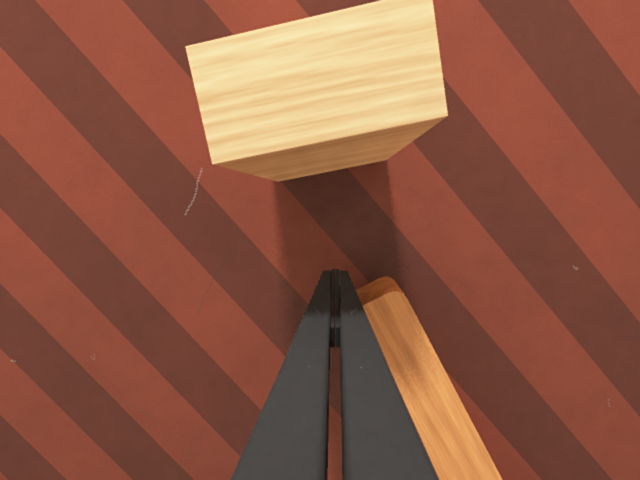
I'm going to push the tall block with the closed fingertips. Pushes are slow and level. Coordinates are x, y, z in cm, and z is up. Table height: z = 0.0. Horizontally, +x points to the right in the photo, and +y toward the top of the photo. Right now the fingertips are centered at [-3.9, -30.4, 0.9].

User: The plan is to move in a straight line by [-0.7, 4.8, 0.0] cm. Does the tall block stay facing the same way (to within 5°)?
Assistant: No.
